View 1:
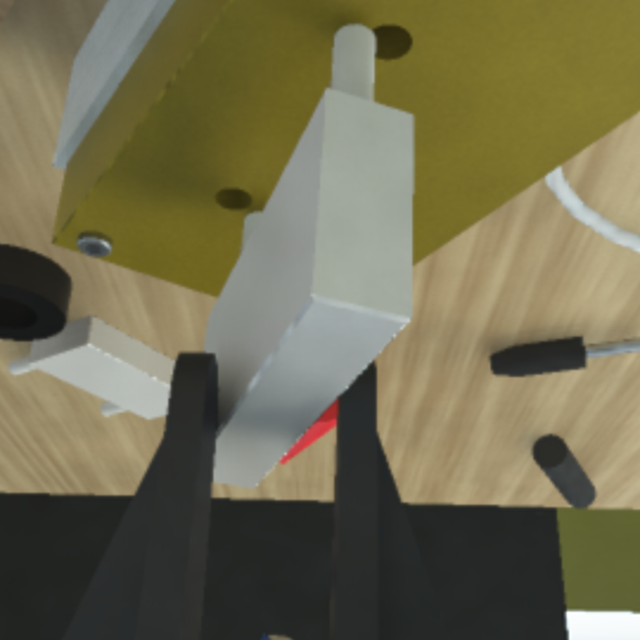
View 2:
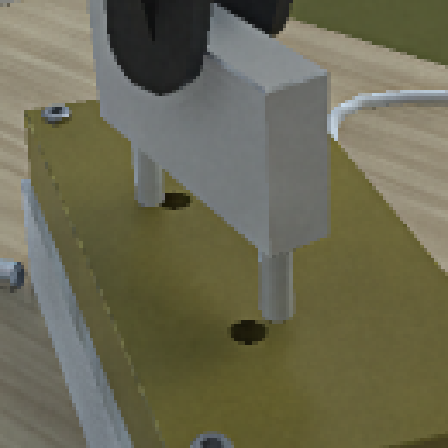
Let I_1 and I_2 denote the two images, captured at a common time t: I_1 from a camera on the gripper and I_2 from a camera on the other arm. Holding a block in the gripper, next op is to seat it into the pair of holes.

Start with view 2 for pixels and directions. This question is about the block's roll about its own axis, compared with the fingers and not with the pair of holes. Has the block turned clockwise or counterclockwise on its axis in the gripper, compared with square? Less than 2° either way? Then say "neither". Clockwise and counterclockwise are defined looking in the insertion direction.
clockwise
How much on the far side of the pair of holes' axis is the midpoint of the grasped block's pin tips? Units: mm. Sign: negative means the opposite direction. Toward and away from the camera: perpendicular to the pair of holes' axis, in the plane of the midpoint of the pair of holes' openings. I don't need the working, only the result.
-0.2
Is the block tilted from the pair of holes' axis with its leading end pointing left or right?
right
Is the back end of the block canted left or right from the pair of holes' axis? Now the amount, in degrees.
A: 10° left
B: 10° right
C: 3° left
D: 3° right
C
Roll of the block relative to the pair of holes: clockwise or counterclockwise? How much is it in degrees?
counterclockwise, 13°
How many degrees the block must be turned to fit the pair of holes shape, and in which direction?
13° clockwise
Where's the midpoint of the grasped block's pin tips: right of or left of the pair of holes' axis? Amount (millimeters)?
right, 0.2 mm
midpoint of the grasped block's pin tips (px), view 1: x=301, y=139
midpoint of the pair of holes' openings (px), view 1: x=302, y=130
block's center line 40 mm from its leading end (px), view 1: x=276, y=415
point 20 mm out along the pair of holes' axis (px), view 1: x=296, y=257
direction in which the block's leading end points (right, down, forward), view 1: [0.05, -0.87, 0.49]
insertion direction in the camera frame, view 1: [0.02, -0.89, 0.46]
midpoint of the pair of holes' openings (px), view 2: x=208, y=261
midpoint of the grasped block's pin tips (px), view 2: x=209, y=254
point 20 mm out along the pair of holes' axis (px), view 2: x=207, y=150
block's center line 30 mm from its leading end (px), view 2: x=198, y=81
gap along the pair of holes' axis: 1.4 mm
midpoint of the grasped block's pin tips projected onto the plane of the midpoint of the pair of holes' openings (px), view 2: x=210, y=262
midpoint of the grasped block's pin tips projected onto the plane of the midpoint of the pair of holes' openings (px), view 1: x=302, y=131
